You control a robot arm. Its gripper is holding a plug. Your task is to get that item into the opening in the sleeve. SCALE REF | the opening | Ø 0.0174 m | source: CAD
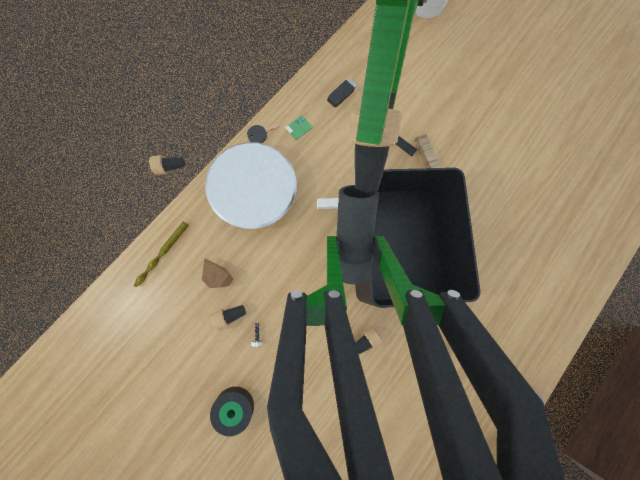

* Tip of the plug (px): (366, 187)
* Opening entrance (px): (358, 191)
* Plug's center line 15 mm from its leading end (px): (370, 159)
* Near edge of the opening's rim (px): (358, 197)
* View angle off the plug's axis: 69°
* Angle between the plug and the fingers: 3°
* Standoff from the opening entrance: 1.8 mm
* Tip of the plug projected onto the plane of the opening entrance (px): (366, 190)
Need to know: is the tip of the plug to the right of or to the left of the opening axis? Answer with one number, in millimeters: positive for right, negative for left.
4.0
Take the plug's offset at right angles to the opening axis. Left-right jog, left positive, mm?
4.0 mm
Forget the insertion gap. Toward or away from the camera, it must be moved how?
Toward the camera
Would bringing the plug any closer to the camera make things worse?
No
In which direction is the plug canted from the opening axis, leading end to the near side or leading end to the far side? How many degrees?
0°
